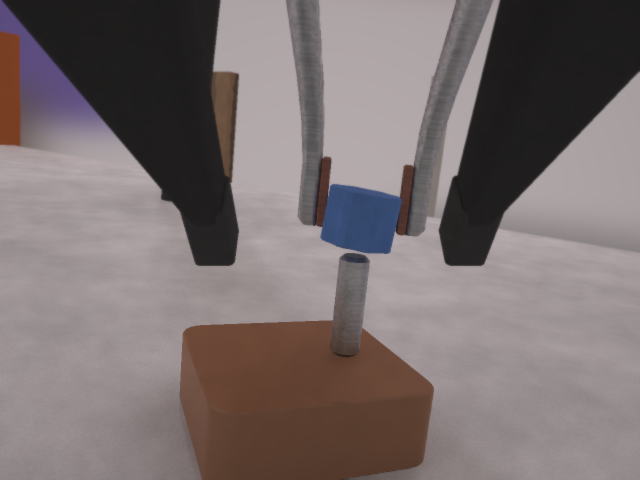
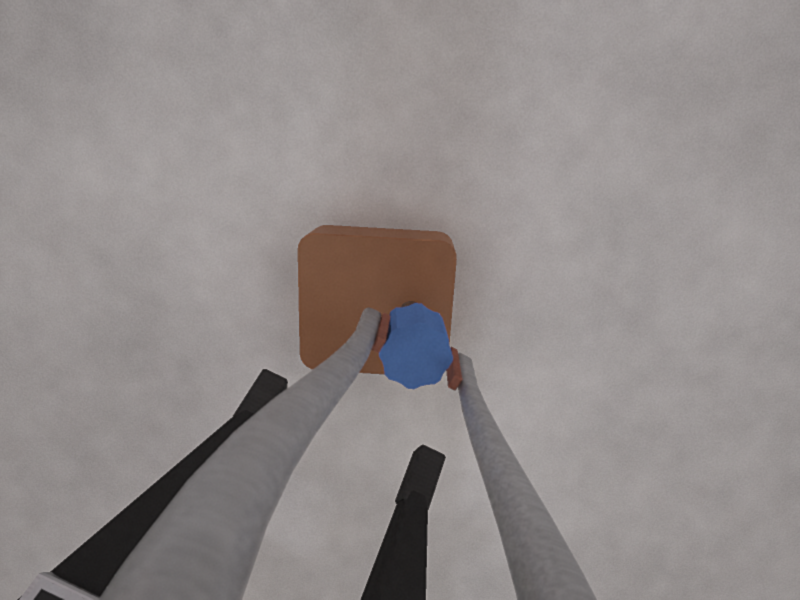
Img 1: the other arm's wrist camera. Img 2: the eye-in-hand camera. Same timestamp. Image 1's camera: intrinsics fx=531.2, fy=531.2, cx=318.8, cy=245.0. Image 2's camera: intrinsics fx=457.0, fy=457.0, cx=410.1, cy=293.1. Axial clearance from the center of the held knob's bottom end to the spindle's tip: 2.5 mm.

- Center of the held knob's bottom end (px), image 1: (355, 244)
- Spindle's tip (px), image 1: (355, 255)
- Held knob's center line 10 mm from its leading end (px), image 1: (362, 210)
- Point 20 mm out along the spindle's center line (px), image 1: (363, 184)
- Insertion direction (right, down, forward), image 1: [-0.10, 0.98, 0.19]
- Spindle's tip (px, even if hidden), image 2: (408, 340)
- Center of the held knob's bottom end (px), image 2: (413, 333)
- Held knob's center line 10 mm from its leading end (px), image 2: (415, 348)
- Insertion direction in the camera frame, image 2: [0.03, -0.29, 0.96]
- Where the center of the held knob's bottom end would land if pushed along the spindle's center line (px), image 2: (413, 330)
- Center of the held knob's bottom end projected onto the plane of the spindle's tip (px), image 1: (354, 252)

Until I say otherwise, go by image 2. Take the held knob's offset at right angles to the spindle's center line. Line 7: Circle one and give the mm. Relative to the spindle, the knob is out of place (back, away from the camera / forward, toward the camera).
Forward, toward the camera, 3.6 mm

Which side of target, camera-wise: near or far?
Near.

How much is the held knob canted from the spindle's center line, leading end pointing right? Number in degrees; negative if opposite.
-5

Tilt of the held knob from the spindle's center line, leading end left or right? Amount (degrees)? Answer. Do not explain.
5° left

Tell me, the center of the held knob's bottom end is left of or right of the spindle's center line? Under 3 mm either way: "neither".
neither

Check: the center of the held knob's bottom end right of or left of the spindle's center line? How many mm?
1.4 mm right

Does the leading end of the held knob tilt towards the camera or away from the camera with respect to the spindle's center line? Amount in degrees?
2° towards

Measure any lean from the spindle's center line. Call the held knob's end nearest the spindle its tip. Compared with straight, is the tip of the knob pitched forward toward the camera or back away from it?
The tip is pitched forward toward the camera.
